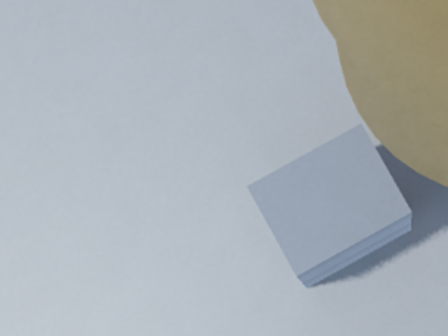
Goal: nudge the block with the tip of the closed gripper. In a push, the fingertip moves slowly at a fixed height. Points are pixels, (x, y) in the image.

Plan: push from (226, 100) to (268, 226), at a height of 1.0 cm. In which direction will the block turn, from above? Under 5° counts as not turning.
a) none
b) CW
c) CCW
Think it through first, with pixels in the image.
In the image, it goes mostly down.
The center of mass is at (332, 209). Projected to the push's height, it's at (334, 213).
The push's line passes left of the center of mass.
Pushing down, left of the center of mass, turns it counterclockwise.
Answer: c
